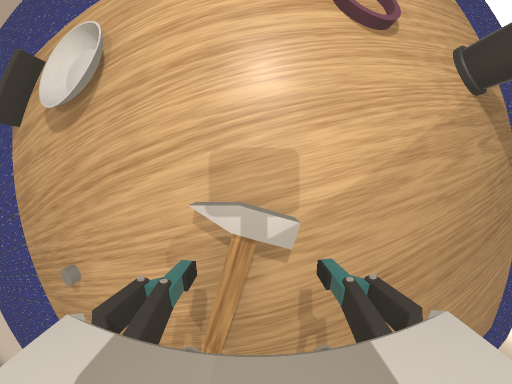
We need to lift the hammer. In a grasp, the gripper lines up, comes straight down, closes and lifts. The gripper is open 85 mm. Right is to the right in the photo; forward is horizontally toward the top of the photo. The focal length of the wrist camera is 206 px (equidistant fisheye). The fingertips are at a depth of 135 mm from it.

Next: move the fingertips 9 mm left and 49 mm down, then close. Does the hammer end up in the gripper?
Yes.

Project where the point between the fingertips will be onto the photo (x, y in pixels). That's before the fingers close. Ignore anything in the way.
(246, 246)

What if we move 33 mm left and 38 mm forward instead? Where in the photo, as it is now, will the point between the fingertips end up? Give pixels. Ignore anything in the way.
(207, 215)

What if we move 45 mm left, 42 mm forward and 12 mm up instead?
(183, 211)
